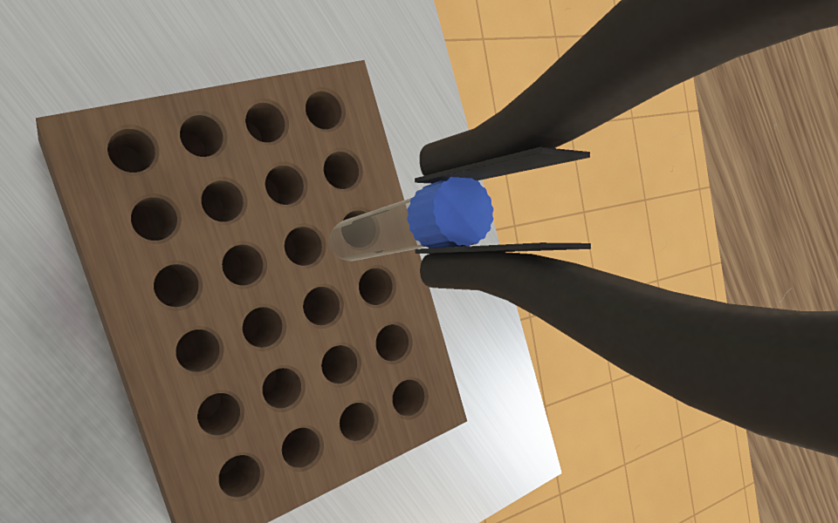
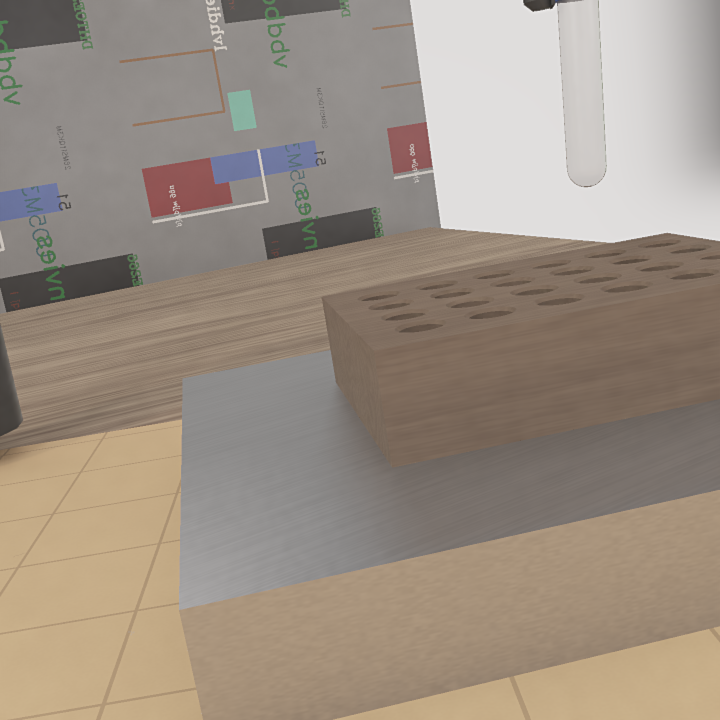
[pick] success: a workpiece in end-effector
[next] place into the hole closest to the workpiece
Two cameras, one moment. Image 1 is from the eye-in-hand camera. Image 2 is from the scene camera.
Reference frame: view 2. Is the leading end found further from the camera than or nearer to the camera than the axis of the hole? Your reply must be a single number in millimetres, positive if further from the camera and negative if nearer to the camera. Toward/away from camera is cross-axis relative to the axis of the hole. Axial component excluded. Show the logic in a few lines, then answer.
View 2: leading end at (587, 186), hole at (597, 278)
View 1: leading end at (342, 242), hole at (304, 246)
Let g be the gap along the axis, d the offset away from view 2's camera, and s the offset to the right in view 2
s ≈ -0.1 mm
In view 2 it looks 23.8 mm out along the axis: 0.98 g + 0.18 d = 23.8
In view 1 it looks 9.5 mm out along the axis: 0.33 g - 0.92 d + 0.23 s = 9.5
Solving: g = 24.6 mm, d = -1.5 mm
So: -1.5

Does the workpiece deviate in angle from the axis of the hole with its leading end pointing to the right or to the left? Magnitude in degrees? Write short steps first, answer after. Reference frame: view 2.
Leading end at (587, 186)
30 mm back along its center line: (581, 67)
If it were straight, that would be at (575, 67)
The difference has a component of 5.6 px to the right
At about 4.1 px/mm, that's 5.6 / 4.1 = 1.4 mm
Its rear end leans asin(1.4 / 30) = 3° that way, so its leading end points to the left
So: Left, 3 deg

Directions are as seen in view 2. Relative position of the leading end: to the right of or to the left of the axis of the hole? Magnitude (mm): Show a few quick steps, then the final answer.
Leading end at (587, 186), hole at (597, 278)
Gap along the axis ≈ 24.5 mm
Pushed straight in, it lands at (597, 279)
Its miss has a component of 0.4 px to the left
Scale that way ≈ 3.88 px/mm
Offset = 0.4 / 3.88 = 0.1 mm
So: Left, 0.1 mm

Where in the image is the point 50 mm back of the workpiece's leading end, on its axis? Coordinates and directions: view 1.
(446, 215)

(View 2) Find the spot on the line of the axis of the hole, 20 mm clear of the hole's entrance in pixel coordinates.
(589, 203)

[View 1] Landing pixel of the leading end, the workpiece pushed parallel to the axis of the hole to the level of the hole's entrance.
(309, 247)

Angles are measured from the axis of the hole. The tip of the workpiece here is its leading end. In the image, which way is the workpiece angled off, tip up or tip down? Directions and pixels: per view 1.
Tip down

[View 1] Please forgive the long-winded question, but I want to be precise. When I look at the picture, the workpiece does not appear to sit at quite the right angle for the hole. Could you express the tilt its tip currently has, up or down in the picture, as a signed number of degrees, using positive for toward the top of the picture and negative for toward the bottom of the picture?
-3°
